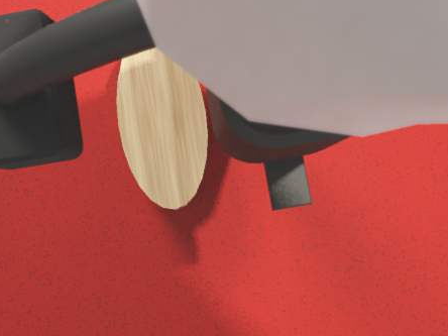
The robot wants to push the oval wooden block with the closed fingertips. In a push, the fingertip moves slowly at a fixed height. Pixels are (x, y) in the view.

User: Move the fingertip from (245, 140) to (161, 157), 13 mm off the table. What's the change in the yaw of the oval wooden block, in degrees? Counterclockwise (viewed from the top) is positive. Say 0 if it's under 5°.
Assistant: -34
